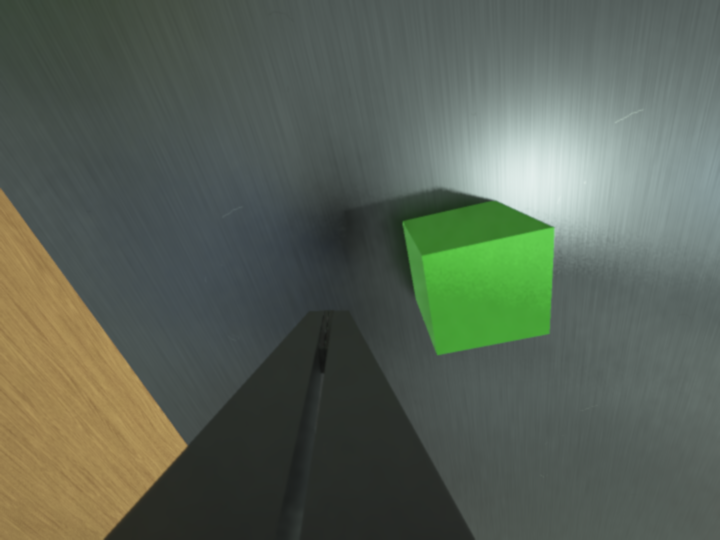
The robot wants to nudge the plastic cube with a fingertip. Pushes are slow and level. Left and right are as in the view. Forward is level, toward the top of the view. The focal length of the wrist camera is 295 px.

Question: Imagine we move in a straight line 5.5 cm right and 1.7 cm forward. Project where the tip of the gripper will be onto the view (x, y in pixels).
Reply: (485, 278)

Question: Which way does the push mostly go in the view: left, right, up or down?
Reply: right

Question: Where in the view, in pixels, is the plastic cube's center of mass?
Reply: (468, 272)

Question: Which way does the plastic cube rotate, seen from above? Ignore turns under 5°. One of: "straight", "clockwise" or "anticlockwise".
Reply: clockwise

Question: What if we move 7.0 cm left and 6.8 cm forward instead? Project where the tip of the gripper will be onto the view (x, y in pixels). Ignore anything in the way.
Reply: (61, 115)

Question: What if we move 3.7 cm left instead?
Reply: (230, 322)
